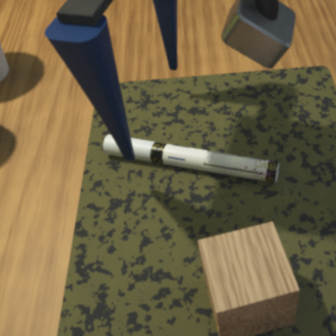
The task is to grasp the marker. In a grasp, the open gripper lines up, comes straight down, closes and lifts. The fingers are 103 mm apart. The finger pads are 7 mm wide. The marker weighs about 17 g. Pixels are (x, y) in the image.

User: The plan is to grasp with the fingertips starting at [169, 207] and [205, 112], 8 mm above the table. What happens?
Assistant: It's held firmly, and lifts cleanly.
